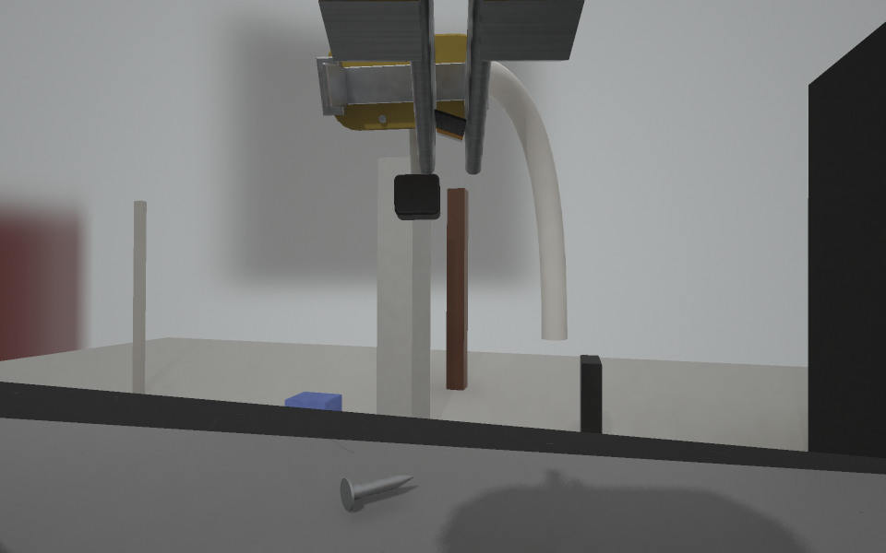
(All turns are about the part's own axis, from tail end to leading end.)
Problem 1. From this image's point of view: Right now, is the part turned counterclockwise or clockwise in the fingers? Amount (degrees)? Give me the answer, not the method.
Clockwise, 18°
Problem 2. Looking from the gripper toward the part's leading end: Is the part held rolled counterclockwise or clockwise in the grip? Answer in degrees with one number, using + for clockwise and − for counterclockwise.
+18
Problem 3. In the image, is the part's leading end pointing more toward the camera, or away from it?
Away
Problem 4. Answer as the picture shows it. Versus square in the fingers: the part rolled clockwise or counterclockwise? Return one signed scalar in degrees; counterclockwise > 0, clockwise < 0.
-18
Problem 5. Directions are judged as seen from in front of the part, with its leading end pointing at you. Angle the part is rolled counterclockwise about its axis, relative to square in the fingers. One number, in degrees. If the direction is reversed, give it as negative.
+18
